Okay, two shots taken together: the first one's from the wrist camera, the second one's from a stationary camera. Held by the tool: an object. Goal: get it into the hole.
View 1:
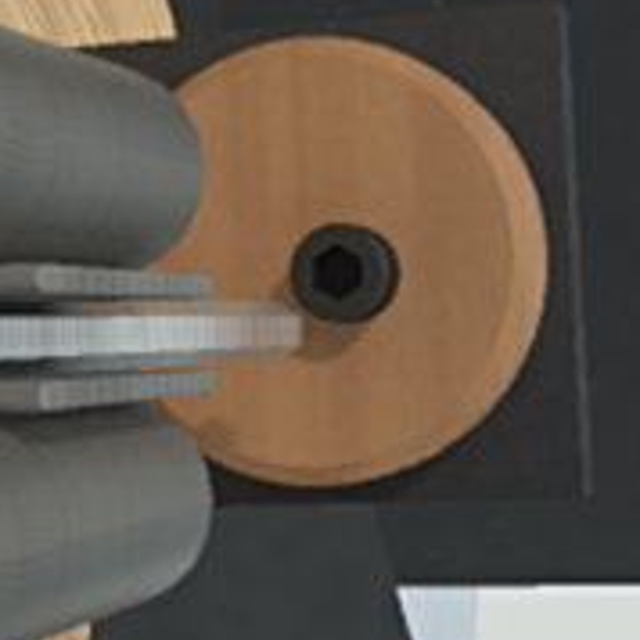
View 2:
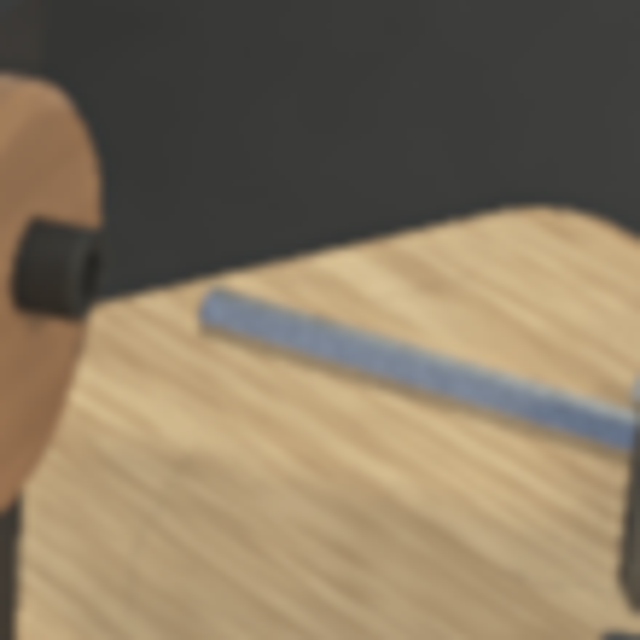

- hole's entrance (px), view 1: (337, 272)
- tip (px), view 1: (277, 330)
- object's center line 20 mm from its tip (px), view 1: (188, 333)
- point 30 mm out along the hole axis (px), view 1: (251, 264)
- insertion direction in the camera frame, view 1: [0.34, 0.01, 0.94]
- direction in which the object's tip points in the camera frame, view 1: [0.43, 0.01, 0.90]
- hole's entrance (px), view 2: (90, 276)
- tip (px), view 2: (204, 309)
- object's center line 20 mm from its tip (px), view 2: (411, 372)
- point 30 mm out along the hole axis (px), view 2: (408, 339)
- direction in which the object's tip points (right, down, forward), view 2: [-0.94, -0.27, 0.21]
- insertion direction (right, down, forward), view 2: [-0.95, -0.18, 0.25]
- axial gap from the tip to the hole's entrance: 9.2 mm
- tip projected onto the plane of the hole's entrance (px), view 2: (109, 290)
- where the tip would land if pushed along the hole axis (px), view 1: (302, 330)

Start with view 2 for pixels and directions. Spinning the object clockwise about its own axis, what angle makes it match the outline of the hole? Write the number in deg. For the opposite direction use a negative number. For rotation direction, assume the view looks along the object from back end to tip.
-1.6

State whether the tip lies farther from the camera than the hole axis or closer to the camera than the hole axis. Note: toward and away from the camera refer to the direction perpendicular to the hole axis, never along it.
farther

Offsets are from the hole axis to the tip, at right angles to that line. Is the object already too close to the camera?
No

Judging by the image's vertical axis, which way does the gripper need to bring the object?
Up

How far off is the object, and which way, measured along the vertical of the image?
0.9 mm toward the bottom

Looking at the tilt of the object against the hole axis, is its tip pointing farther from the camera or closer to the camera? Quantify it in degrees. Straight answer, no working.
2.6 deg closer

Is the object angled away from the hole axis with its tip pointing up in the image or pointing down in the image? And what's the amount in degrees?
5.4 deg up

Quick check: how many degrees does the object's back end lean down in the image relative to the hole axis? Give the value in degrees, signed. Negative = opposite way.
+5.4

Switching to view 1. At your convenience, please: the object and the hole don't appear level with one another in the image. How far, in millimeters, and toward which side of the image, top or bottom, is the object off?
Toward the bottom, 5.1 mm

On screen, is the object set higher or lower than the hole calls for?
lower
